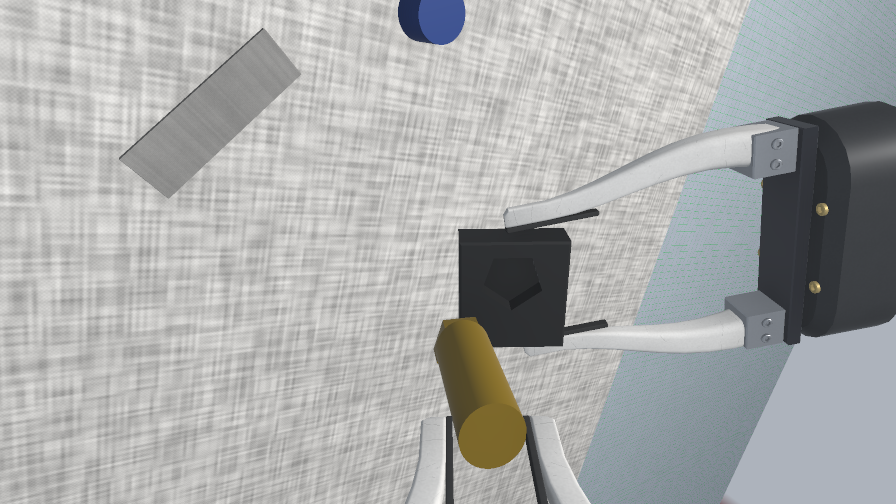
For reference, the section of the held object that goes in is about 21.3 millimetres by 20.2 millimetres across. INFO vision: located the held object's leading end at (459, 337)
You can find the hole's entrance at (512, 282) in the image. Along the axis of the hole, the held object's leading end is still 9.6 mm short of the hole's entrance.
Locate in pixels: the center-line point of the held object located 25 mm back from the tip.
(471, 373)
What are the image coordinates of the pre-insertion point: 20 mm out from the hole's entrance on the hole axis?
(518, 305)
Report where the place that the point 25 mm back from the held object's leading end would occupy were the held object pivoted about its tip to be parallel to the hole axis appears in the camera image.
(460, 374)
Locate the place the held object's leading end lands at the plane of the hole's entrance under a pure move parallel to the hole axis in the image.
(458, 324)
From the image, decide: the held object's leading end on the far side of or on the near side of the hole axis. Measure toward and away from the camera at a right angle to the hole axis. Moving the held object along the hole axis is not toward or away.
far side
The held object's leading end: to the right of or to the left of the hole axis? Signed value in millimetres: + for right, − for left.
-24.1
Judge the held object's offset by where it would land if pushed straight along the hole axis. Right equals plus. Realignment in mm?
24.1 mm
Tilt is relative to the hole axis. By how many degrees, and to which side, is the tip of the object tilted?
8.8° to the left
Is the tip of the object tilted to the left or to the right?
The tip is tilted to the left.
